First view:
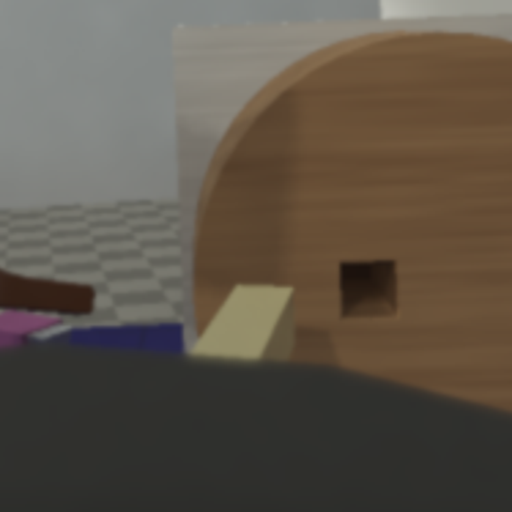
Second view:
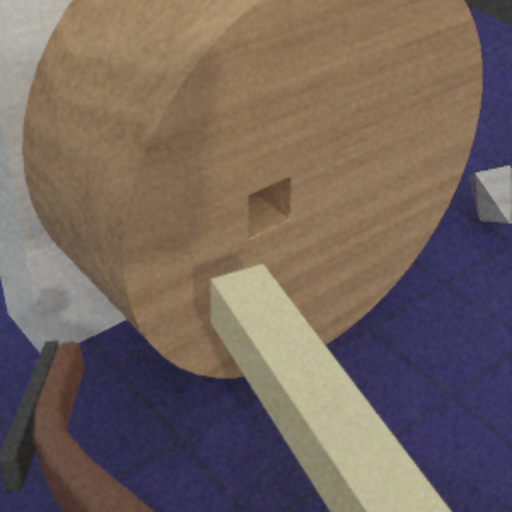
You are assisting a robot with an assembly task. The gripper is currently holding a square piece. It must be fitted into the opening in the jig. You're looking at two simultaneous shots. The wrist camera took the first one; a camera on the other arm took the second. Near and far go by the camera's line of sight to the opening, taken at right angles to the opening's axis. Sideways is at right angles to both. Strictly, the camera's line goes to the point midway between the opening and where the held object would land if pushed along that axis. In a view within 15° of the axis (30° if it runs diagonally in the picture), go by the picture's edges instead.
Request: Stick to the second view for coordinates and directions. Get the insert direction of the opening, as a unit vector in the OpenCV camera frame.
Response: [-0.63, -0.44, 0.64]

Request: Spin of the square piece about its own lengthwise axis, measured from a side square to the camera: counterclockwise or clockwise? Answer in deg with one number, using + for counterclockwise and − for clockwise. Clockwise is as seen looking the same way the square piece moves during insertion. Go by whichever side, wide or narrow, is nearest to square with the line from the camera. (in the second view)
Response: -26

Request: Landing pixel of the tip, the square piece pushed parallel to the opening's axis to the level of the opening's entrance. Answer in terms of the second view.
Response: [183, 245]

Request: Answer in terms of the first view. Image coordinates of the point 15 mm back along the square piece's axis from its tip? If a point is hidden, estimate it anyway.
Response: [252, 340]

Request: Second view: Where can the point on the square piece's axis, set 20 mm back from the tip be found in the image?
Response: [290, 370]

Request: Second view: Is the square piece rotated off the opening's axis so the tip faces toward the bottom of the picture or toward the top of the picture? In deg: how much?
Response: Up, 10°

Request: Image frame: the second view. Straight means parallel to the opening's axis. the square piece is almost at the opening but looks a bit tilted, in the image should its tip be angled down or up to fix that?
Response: its tip should be angled down.

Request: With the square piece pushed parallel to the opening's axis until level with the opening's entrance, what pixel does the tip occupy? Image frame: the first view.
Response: [260, 291]

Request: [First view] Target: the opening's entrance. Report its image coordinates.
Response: [369, 290]

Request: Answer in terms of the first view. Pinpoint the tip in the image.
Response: [265, 314]

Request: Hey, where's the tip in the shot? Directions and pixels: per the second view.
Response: [235, 292]

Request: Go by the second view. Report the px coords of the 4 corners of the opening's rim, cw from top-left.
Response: [248, 195], [291, 176], [290, 219], [249, 239]

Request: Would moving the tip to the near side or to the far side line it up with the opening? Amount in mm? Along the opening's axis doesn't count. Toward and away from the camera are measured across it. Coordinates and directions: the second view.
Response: Far side, 12.5 mm

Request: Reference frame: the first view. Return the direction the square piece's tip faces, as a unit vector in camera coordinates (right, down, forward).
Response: [0.20, 0.03, 0.98]

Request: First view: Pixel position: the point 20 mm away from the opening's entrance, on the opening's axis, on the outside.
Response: [388, 319]

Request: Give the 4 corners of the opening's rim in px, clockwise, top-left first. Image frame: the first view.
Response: [339, 263], [395, 260], [398, 317], [342, 319]

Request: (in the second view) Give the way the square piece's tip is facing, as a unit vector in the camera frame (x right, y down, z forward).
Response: [-0.46, -0.50, 0.73]

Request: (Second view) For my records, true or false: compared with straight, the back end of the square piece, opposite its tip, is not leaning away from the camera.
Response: True

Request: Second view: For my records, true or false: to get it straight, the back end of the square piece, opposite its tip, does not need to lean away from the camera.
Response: False

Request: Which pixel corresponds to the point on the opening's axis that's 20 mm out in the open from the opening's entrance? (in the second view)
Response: [339, 260]

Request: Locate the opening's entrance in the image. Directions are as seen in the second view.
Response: [270, 208]
